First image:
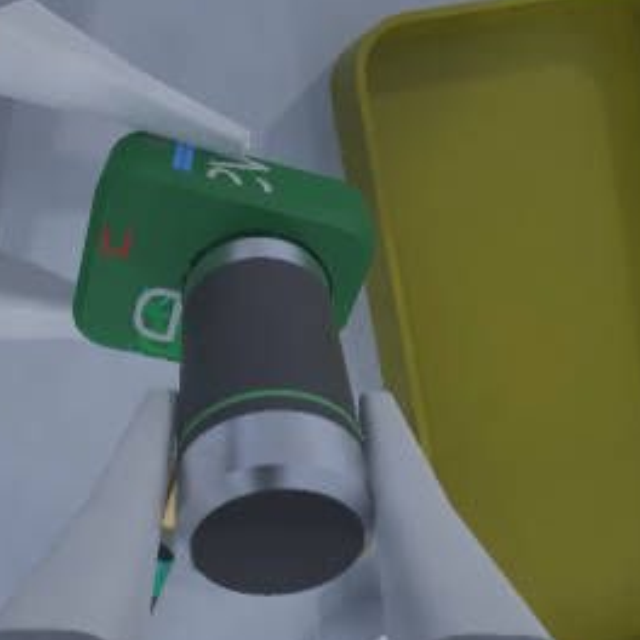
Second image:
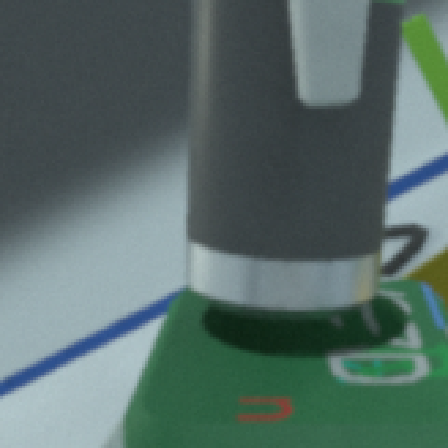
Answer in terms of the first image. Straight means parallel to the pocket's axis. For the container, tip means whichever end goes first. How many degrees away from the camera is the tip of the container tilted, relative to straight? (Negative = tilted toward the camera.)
-5°
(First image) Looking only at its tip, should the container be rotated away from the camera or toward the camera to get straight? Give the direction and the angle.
Away from the camera, 5°
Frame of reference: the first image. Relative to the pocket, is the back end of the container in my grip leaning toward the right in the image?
Yes
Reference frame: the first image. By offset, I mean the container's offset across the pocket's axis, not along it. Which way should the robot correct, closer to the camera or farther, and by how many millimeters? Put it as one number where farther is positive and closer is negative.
+3.3 mm
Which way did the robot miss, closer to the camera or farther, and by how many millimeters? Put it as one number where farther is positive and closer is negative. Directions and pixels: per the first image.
-3.3 mm
